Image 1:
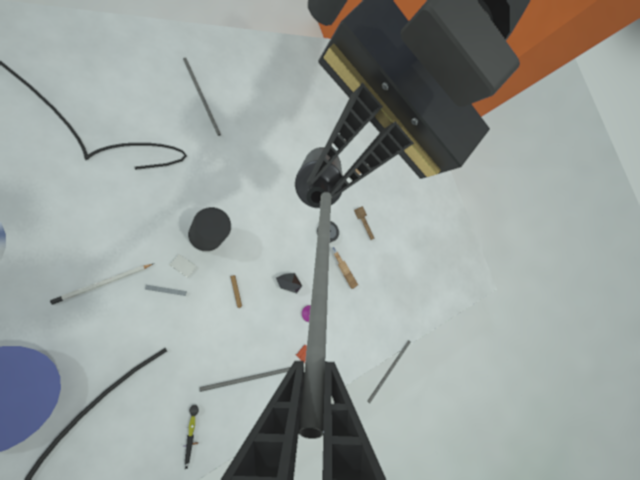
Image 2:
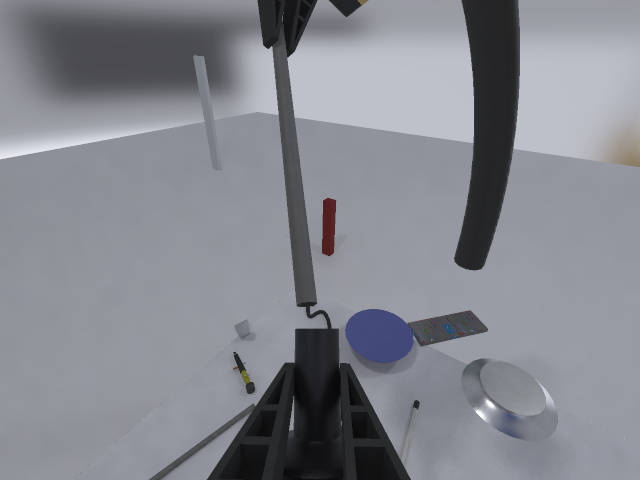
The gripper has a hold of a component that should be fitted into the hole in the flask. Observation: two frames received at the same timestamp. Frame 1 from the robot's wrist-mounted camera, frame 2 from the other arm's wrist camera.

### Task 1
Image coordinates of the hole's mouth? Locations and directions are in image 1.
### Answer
(317,197)
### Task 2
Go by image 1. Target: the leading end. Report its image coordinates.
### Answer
(326,196)
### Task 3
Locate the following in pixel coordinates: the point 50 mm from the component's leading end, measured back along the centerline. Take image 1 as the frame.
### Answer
(323,238)
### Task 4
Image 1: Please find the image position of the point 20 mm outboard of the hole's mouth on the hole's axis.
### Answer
(315,205)
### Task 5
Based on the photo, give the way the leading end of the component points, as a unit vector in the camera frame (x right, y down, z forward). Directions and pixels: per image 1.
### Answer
[0.05, -0.56, 0.83]
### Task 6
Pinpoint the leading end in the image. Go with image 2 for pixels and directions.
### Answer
(306,304)
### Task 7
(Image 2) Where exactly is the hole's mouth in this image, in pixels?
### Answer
(316,328)
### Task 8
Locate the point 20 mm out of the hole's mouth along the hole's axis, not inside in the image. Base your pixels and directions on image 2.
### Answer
(316,270)
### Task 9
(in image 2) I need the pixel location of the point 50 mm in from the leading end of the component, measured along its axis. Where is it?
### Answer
(293,178)
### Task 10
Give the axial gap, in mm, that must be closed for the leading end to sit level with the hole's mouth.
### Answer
7.5 mm
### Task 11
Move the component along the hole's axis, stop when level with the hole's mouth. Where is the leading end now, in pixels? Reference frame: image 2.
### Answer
(306,328)
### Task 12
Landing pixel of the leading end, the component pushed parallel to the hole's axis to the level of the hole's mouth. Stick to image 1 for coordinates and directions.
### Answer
(326,193)
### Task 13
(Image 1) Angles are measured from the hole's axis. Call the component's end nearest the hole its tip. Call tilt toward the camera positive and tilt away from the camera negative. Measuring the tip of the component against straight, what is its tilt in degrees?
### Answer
+10°
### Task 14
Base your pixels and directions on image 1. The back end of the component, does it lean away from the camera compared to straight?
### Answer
Yes
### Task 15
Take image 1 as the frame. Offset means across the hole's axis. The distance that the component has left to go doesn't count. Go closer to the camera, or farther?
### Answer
Farther.
